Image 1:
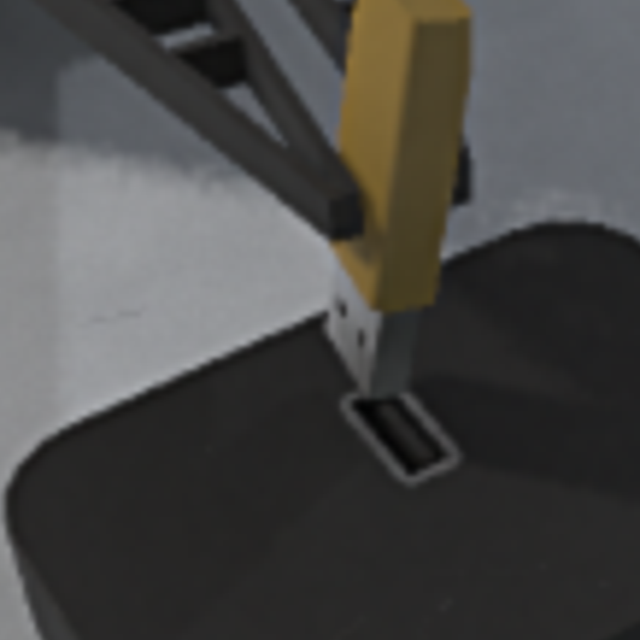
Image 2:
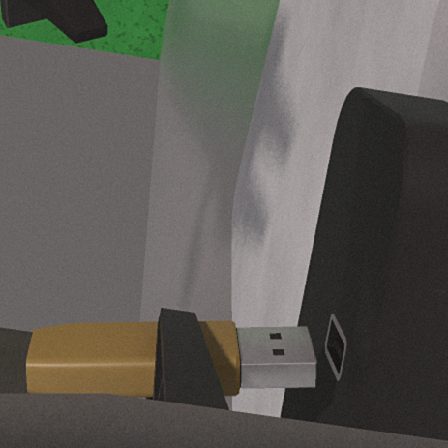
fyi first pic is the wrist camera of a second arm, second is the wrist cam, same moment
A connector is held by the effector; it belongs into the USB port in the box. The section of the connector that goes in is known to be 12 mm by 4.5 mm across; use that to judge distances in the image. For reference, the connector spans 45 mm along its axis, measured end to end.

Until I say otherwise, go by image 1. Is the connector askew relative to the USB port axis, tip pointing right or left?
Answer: left
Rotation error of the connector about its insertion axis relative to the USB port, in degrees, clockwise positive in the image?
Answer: +8
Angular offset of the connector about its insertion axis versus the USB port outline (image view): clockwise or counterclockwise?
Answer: clockwise
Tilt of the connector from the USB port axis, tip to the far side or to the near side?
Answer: near side
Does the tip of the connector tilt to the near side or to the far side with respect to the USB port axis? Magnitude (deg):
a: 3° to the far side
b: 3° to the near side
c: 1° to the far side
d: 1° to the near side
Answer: b
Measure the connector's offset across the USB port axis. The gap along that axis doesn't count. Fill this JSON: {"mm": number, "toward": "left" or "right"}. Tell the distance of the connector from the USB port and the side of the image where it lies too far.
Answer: {"mm": 2.9, "toward": "left"}
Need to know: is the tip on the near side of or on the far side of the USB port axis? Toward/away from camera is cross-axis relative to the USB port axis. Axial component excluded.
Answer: far side
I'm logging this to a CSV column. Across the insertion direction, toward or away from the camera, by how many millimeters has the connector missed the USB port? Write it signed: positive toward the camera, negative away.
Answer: -5.5
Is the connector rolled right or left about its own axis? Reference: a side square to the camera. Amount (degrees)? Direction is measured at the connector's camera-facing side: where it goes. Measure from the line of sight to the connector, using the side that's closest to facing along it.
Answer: 27° right
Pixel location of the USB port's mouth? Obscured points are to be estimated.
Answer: (399, 430)
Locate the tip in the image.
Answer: (366, 361)
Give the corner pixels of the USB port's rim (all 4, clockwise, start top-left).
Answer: (347, 403), (389, 384), (452, 457), (409, 477)
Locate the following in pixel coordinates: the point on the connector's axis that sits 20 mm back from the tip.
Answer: (387, 207)
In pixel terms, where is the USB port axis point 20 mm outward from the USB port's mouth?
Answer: (389, 287)
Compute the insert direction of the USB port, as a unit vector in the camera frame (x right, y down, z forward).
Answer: [0.03, 0.57, 0.82]
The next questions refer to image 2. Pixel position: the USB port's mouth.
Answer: (335, 346)
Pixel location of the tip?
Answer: (312, 356)
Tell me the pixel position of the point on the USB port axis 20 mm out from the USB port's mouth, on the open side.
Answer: (216, 329)
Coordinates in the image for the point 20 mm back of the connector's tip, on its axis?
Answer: (187, 357)
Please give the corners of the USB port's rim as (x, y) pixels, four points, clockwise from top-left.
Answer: (332, 318), (345, 345), (339, 375), (326, 346)
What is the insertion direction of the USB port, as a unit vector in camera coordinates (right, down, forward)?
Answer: [0.99, 0.15, 0.05]
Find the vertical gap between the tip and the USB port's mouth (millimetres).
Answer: 4.9
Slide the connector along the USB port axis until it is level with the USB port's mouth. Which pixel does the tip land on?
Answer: (342, 360)
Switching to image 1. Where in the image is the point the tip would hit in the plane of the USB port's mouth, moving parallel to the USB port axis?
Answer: (368, 394)
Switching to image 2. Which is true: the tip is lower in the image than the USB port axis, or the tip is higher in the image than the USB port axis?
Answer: lower
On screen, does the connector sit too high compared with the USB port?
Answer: No
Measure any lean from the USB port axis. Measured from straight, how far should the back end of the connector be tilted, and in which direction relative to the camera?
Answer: 5°, toward the camera
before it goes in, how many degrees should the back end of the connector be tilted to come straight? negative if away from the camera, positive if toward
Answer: +5°
